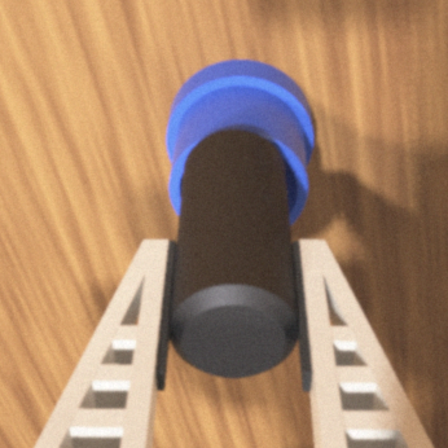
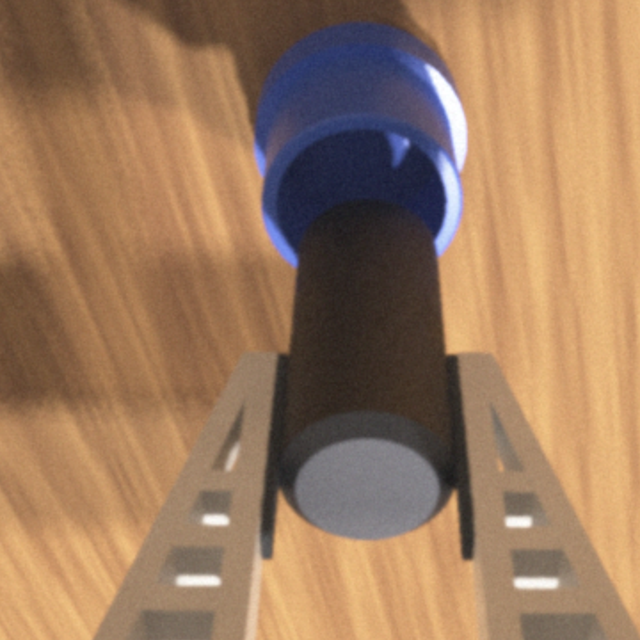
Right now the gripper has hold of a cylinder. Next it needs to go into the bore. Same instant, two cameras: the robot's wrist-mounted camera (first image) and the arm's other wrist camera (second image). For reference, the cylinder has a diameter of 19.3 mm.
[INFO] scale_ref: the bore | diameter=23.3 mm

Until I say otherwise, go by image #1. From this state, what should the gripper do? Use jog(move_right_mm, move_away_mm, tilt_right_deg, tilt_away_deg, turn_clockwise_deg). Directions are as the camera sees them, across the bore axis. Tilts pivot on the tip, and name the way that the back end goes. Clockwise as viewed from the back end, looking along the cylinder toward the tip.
jog(1.0, 6.3, -1, 0, 0)
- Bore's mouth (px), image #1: [238, 191]
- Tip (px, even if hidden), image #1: [234, 168]
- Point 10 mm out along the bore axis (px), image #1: [237, 222]
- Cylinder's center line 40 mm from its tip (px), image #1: [233, 312]
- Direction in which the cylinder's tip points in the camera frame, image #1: [0.02, -0.63, 0.77]
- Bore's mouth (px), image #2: [361, 207]
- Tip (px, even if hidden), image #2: [367, 252]
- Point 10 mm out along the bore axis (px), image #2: [362, 247]
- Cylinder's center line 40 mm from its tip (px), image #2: [367, 450]
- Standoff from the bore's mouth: 1.3 mm
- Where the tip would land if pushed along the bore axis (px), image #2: [367, 247]
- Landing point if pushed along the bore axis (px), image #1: [234, 164]
